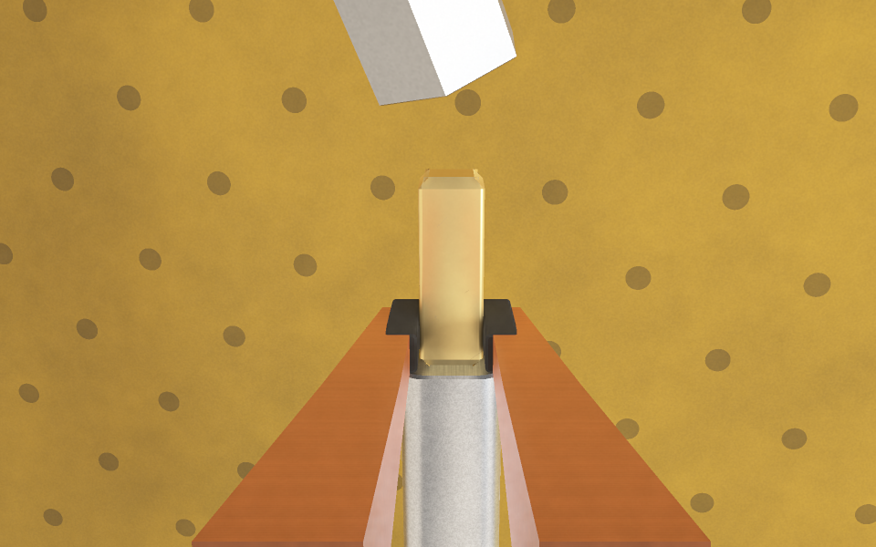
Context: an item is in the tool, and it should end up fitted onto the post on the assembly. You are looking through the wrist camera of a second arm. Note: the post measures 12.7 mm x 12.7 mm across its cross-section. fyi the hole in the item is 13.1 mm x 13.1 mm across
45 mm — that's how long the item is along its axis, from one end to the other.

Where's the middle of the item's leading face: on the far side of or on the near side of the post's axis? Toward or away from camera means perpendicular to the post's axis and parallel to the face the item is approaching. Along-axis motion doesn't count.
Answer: Near side
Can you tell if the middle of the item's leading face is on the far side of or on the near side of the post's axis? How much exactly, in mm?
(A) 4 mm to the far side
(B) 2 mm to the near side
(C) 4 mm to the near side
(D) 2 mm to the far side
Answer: C
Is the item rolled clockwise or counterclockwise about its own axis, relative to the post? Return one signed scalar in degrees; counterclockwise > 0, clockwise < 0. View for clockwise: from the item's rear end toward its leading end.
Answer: -4
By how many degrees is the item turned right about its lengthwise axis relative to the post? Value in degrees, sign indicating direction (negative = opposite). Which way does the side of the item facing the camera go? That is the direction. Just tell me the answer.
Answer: -4
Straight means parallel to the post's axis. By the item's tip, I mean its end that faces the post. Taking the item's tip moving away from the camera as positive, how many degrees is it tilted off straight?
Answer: 14°
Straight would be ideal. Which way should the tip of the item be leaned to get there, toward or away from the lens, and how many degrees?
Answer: Toward the lens, 14°
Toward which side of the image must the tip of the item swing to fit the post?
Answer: Left
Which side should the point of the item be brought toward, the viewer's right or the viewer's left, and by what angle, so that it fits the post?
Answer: The viewer's left, 21°
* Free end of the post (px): (451, 172)
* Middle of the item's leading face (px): (448, 69)
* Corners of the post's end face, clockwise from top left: (425, 168), (477, 168), (479, 177), (423, 177)
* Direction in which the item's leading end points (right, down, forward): [0.35, 0.80, 0.49]
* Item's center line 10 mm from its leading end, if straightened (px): (448, 12)
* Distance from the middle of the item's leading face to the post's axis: 4 mm
